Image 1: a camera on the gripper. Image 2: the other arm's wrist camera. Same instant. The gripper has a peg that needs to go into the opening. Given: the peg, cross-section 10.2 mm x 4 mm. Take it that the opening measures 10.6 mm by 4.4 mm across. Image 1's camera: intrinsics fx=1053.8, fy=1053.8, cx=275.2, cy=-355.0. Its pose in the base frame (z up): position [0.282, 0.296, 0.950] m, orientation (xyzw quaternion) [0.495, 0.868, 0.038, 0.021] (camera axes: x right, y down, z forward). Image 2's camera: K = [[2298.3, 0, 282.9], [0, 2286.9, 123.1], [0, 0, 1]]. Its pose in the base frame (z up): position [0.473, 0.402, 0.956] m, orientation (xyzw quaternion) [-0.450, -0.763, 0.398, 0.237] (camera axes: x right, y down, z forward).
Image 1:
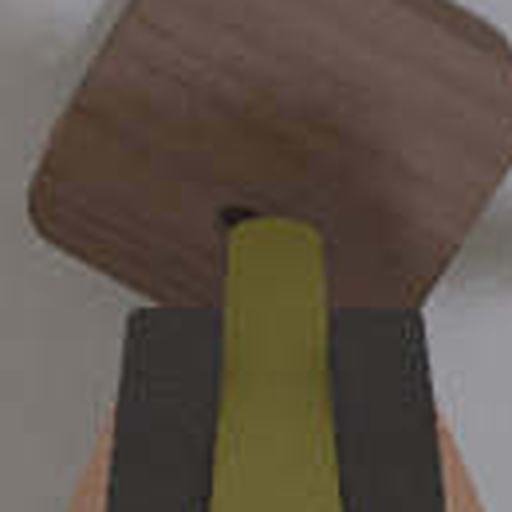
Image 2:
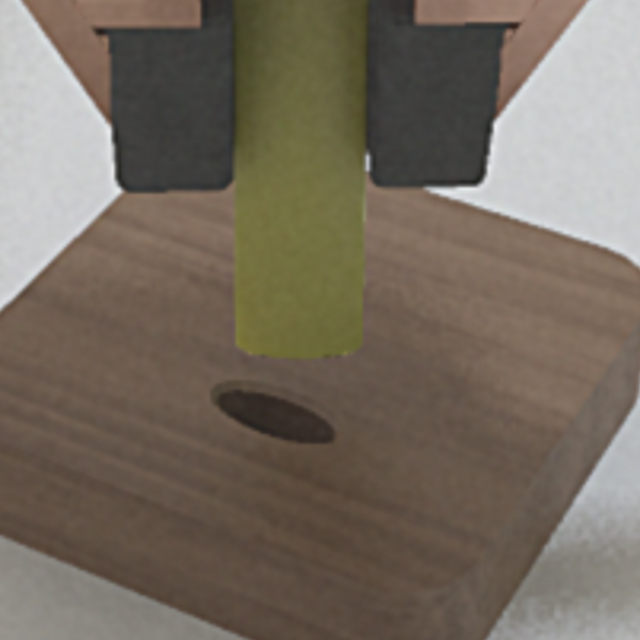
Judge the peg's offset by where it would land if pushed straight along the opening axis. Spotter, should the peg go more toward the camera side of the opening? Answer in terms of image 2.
Yes
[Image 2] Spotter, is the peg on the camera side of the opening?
No
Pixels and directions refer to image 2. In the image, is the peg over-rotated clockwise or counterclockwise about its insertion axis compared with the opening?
counterclockwise
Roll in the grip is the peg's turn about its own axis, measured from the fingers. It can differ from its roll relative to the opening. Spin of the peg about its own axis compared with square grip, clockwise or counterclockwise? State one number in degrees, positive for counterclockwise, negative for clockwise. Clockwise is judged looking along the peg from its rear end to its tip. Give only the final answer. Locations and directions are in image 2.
-3
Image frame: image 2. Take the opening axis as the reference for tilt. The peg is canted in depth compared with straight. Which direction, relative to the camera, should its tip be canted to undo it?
Away from the camera
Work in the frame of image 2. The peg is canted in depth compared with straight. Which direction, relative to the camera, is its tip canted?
Toward the camera
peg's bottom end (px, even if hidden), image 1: (275, 233)
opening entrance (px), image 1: (259, 236)
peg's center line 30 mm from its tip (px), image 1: (275, 437)
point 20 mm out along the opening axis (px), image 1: (256, 366)
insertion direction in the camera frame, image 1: [0.00, -0.09, 1.00]
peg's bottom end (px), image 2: (298, 347)
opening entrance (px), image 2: (276, 411)
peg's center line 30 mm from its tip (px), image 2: (300, 19)
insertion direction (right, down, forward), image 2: [0.00, 0.82, 0.57]
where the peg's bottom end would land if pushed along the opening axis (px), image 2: (298, 385)
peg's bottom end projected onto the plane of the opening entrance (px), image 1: (275, 211)
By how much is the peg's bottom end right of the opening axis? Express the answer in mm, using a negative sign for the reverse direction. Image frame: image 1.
2
